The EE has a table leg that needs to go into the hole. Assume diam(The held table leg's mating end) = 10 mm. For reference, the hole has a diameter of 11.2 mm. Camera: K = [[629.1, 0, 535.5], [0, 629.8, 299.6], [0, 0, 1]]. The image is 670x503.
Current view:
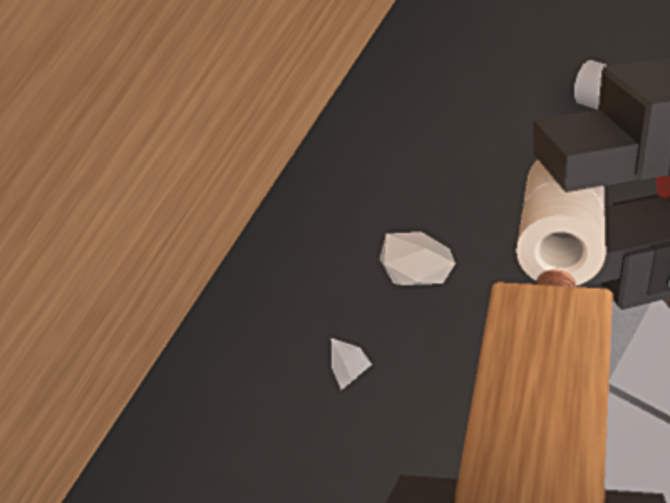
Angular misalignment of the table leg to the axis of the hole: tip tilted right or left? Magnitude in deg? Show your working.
Tip at x=555, y=283
50 mm back along its center line: x=536, y=468
If it were straight, that would be at x=543, y=457
The difference has a component of 7.0 px left
At about 5.48 px/mm, that's 7.0 / 5.48 = 1.3 mm
Its rear end leans asin(1.3 / 50) = 1° that way, so its tip points right
=> Right, 1°

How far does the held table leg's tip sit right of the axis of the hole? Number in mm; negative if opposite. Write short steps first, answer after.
Tip at x=555, y=283, hole at x=560, y=253
Gap along the axis ≈ 8.6 mm
Pushed straight in, it lands at x=557, y=261
Its miss has a component of 3.0 px left
Scale that way ≈ 4.01 px/mm
Offset = 3.0 / 4.01 = 0.7 mm
=> -0.7

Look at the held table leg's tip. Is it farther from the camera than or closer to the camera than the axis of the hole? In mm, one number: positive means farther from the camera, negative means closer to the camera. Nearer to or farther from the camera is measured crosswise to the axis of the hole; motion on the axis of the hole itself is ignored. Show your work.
Tip at x=555, y=283, hole at x=560, y=253
Gap along the axis ≈ 8.6 mm
Pushed straight in, it lands at x=557, y=261
Its miss has a component of 9.0 px farther from the camera
Scale that way ≈ 3.22 px/mm
Offset = 9.0 / 3.22 = 2.8 mm
=> 2.8

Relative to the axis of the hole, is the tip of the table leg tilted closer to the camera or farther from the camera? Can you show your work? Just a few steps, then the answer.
If it were straight, the table leg would be seen about 39° from end-on
It's seen about 43° from end-on
Its rear end leans 43 - 39 = 4° farther from the camera, so its tip points closer to the camera
=> Closer

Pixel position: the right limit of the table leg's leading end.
x=575, y=284

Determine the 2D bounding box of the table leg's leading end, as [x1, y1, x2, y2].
[536, 268, 575, 297]

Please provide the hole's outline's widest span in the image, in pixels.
45 px

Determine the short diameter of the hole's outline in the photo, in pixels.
36 px

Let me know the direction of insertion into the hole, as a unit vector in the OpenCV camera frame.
[0.07, -0.65, 0.76]

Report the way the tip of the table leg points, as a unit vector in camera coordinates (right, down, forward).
[0.09, -0.70, 0.71]
